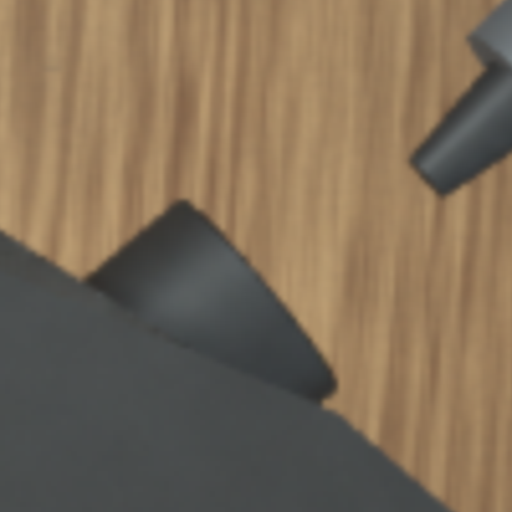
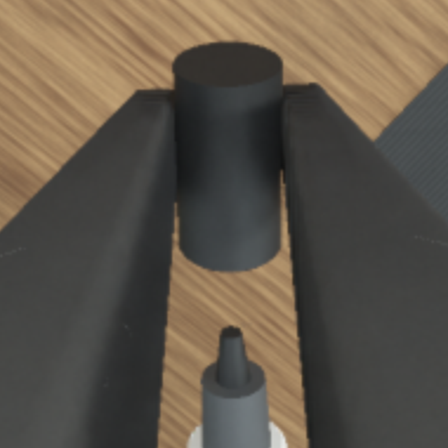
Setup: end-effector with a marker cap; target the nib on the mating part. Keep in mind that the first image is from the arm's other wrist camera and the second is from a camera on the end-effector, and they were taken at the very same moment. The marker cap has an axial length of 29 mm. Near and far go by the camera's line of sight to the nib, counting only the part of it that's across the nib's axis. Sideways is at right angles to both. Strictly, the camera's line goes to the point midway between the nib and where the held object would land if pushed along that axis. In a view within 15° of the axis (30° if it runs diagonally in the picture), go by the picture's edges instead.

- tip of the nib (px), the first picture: (425, 178)
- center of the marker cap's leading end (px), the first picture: (259, 290)
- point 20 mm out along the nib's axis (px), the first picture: (184, 393)
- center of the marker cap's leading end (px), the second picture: (229, 243)
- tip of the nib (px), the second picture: (231, 332)
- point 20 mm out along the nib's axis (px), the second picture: (225, 213)
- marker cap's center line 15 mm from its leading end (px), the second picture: (228, 154)
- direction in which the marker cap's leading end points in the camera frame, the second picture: [0.02, 0.92, 0.38]
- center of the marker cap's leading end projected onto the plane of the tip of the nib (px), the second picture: (233, 313)
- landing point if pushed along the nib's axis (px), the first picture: (401, 164)
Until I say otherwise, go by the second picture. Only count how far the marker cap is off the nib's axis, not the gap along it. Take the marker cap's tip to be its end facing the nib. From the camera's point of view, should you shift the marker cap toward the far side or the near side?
The near side
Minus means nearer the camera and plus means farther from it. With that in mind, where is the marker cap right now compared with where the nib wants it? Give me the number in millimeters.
+4.7 mm
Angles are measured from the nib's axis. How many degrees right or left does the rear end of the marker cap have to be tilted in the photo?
2° left.
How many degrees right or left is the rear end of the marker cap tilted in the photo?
2° right.
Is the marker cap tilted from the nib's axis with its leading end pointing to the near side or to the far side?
far side
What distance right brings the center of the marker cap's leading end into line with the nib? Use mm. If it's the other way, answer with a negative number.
-0.5
